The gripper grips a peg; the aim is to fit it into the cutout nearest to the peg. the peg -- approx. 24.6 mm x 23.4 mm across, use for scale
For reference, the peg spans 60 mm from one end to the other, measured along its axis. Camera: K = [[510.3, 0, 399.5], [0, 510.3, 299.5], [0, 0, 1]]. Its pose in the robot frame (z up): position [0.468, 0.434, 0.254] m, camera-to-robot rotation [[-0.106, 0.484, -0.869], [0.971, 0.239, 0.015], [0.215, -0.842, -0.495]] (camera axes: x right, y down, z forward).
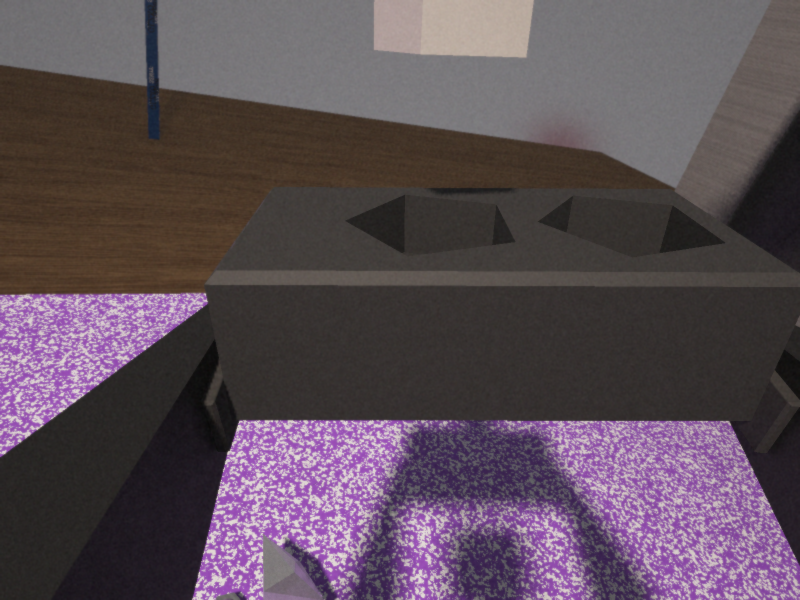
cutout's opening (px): [433, 221]
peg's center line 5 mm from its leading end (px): [457, 16]
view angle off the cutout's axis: 69.3°
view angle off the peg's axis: 88.6°
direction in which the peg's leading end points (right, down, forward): [-0.03, 0.89, 0.46]
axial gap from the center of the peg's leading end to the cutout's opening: 25.5 mm
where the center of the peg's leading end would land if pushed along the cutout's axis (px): [446, 209]

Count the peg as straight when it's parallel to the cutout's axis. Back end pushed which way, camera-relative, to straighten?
Toward the camera.

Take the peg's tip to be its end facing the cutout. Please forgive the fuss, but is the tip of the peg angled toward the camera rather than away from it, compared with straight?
Yes

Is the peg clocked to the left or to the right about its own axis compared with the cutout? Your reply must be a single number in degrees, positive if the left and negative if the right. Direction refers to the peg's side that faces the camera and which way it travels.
9.1

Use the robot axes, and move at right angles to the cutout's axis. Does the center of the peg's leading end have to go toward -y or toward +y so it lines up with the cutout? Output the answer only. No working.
-y

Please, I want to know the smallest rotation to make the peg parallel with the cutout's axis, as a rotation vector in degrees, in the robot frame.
[1, 2, 0]

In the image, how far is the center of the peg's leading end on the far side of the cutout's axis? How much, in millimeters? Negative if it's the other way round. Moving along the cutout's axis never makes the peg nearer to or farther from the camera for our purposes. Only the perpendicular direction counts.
6.2

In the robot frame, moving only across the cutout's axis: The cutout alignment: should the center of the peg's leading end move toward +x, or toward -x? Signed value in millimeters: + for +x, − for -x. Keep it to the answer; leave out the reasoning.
6.2

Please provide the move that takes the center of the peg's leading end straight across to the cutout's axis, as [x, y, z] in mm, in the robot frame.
[6.2, -2.0, -0.5]

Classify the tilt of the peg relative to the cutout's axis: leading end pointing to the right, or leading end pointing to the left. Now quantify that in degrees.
left, 1.3°

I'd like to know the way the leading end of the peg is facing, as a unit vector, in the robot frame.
[0.03, 0.19, -0.98]
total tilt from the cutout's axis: 2.5°
